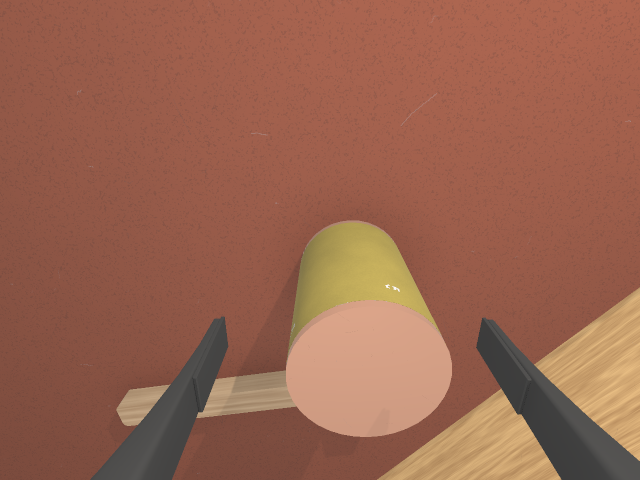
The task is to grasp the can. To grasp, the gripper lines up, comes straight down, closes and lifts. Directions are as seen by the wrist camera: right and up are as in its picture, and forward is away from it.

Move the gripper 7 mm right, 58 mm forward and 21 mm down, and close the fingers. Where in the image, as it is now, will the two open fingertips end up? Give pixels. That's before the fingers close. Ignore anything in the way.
[269, 343] and [439, 344]

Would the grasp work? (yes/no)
yes

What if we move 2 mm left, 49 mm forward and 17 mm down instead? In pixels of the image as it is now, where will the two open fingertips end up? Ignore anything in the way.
[249, 339] and [428, 339]

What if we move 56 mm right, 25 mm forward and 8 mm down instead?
[375, 334] and [585, 335]
